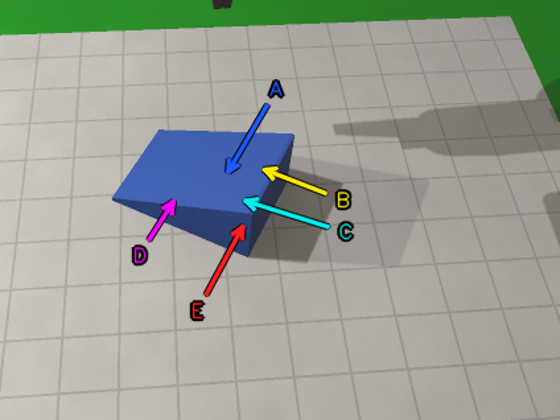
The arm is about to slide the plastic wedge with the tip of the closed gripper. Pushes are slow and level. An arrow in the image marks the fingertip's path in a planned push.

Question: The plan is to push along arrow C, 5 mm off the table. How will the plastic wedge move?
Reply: It slides along with almost no turn.

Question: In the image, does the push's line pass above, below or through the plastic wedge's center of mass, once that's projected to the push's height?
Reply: Through it

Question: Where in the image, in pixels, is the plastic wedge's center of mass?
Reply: [220, 184]

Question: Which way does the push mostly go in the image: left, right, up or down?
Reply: left
